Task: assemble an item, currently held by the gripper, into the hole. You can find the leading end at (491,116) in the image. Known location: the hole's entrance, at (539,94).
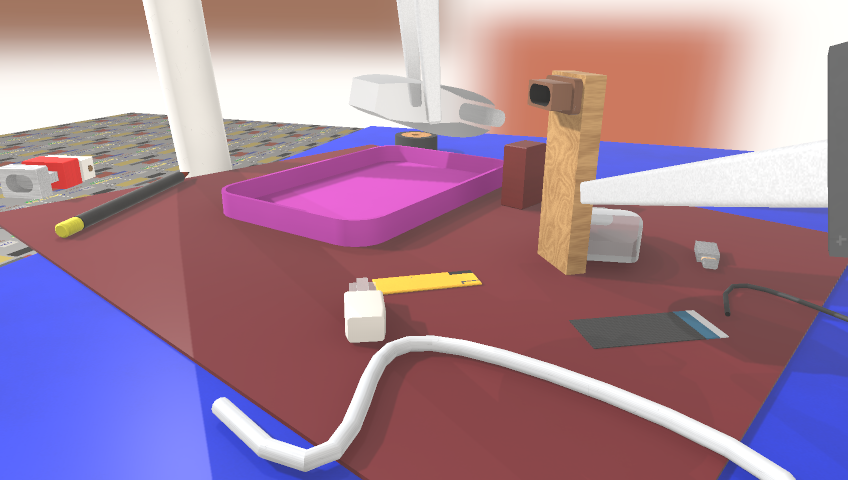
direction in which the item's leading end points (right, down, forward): [0.81, 0.01, 0.58]

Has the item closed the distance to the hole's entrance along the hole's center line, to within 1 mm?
no
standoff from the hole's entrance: 23.6 mm
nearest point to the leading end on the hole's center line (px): (492,95)
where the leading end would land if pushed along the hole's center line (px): (538,115)
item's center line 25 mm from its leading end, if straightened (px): (440,118)

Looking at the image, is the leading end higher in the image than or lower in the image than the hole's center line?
lower

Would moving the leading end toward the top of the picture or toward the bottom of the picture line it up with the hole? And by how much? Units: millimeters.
9.4 mm up

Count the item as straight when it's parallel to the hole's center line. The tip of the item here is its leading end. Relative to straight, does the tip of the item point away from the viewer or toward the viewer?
away

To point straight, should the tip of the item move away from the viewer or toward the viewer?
toward

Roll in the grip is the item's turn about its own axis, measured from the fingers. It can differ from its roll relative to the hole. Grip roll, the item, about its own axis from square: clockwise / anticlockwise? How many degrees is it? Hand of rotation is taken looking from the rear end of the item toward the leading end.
4° anticlockwise
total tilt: 20°
